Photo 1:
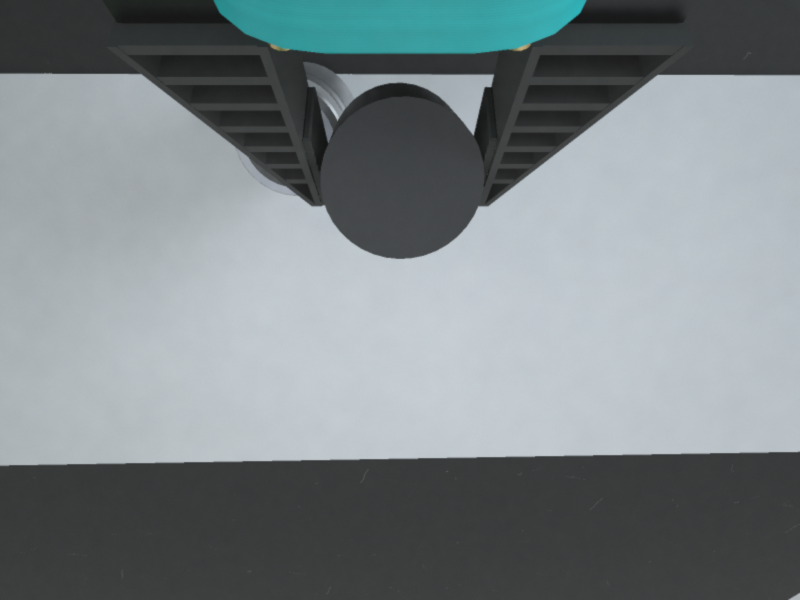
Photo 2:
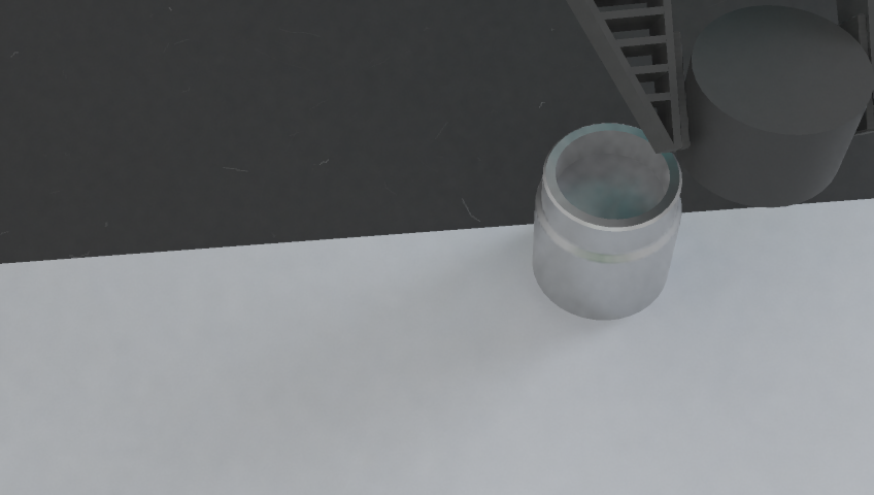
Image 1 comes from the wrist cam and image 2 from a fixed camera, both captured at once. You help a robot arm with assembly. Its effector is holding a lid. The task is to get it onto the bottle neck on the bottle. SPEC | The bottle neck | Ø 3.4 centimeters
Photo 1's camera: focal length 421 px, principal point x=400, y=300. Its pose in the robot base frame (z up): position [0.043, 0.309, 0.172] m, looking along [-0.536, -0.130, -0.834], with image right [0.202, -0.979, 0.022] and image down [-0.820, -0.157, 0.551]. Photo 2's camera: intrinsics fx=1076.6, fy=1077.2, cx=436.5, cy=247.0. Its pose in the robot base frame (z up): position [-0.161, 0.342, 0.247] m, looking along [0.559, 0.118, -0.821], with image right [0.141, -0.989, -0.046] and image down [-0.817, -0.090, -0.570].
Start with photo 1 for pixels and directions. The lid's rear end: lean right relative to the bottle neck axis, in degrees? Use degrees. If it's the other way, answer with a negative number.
1

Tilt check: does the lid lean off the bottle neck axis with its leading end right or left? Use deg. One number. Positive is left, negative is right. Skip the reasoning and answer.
1

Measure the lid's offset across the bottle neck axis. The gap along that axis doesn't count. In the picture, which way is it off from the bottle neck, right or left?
right

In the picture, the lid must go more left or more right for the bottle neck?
More left

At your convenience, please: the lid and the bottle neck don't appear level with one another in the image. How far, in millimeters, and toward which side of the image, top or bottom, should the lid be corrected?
Toward the top, 2 mm

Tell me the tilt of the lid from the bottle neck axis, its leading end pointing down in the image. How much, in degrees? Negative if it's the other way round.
0
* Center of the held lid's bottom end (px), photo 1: x=398, y=157
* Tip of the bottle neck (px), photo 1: x=289, y=142
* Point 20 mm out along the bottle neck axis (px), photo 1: x=274, y=160
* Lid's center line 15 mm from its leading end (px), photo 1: x=400, y=173
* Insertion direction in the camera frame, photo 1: [-0.02, -0.55, 0.83]
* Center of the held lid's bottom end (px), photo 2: x=756, y=142
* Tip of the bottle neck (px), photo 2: x=612, y=173
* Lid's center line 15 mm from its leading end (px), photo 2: x=770, y=99
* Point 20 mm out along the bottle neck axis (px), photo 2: x=619, y=119
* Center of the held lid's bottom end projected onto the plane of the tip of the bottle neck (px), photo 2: x=747, y=169
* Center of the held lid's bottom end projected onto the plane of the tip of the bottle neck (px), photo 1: x=397, y=148
